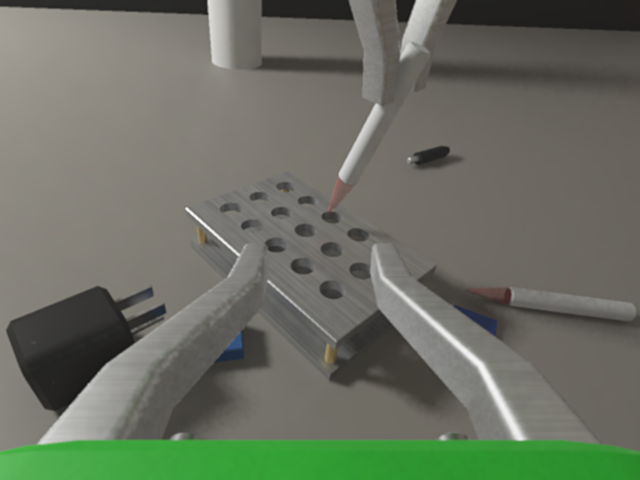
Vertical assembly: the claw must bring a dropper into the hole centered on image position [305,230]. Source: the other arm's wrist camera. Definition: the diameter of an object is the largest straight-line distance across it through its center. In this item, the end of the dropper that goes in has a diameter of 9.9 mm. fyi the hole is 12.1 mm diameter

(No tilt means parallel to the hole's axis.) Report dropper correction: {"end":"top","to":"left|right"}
{"end":"top","to":"left"}

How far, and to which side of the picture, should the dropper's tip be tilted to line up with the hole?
17° to the right

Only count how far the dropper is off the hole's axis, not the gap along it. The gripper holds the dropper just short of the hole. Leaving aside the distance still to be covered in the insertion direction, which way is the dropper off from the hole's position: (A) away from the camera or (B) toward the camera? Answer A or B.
A

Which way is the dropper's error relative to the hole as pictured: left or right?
Right

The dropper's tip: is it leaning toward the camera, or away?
away

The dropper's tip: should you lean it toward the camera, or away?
toward
